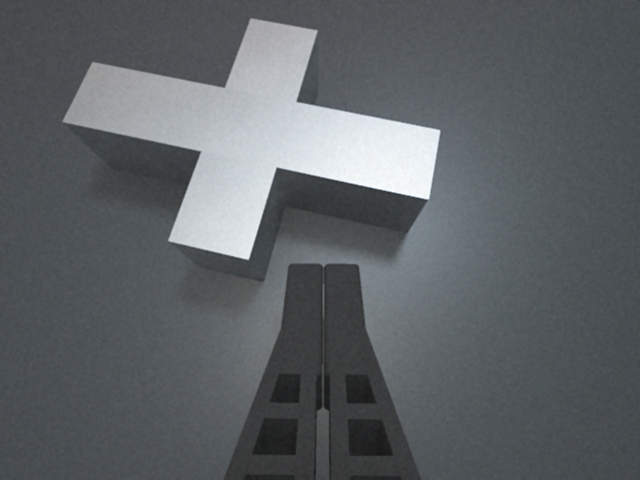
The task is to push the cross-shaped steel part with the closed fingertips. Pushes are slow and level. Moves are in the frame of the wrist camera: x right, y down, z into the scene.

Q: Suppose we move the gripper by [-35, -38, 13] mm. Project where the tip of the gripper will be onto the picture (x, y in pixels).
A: [214, 161]

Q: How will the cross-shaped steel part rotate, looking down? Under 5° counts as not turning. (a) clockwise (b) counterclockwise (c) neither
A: a
